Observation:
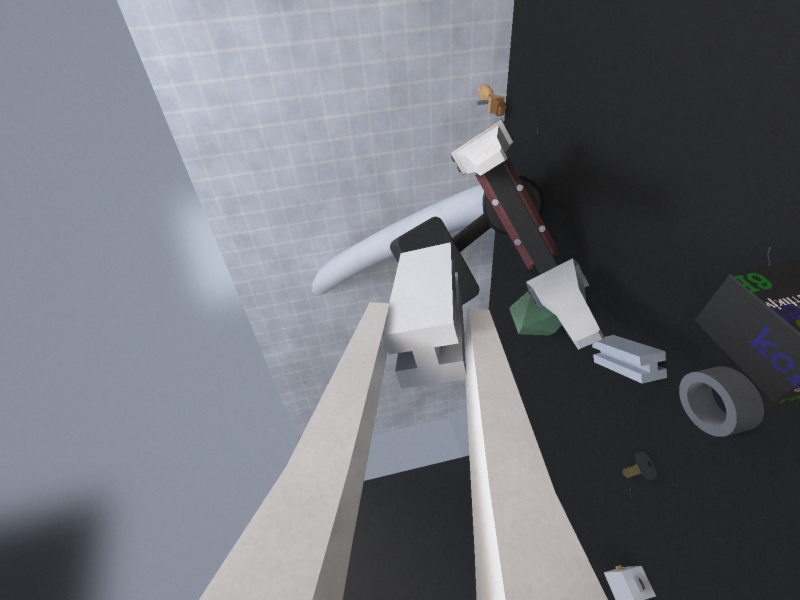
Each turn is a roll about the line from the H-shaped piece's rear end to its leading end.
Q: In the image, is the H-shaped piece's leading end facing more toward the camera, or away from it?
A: away
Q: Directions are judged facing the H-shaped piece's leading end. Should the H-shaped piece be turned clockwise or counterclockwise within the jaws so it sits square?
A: counterclockwise
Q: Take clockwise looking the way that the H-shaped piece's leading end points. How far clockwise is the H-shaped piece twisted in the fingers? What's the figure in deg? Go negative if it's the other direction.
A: -16.8
